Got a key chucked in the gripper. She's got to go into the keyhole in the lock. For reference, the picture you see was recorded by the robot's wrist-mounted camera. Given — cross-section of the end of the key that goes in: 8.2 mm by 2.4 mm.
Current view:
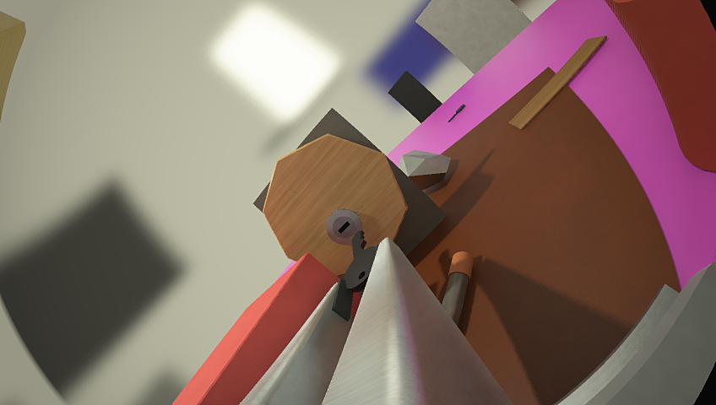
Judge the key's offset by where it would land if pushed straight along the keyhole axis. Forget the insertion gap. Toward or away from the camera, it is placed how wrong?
Too much toward the camera

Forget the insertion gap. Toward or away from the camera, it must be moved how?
Away from the camera

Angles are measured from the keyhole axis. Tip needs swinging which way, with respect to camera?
Away from the camera.

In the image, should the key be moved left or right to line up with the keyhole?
Left

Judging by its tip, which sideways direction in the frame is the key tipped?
Left

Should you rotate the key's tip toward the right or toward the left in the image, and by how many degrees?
Toward the right, 8°
